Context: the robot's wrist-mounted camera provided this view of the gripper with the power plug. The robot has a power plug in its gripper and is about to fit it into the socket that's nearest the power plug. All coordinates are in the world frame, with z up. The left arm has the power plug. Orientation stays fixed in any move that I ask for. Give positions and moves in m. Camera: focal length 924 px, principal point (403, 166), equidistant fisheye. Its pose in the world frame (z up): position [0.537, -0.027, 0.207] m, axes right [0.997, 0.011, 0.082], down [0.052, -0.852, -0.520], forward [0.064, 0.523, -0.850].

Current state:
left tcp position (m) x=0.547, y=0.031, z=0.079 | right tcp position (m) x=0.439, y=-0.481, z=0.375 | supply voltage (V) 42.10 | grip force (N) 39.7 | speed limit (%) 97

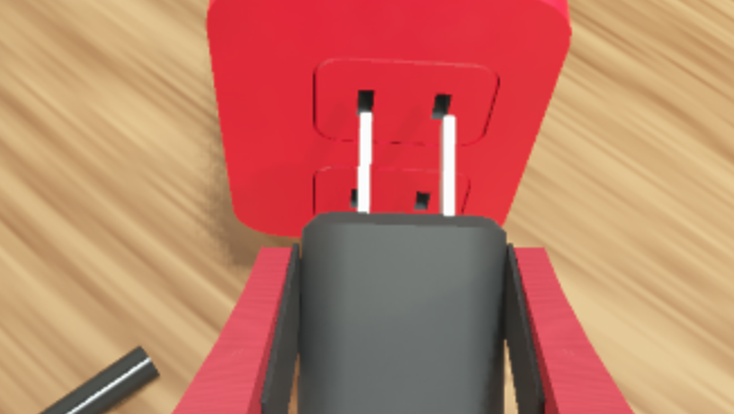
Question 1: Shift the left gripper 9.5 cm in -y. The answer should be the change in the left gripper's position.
x=0.000, y=-0.095, z=0.000

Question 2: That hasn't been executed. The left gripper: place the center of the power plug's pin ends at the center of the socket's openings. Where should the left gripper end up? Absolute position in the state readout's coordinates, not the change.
x=0.547, y=0.039, z=0.072
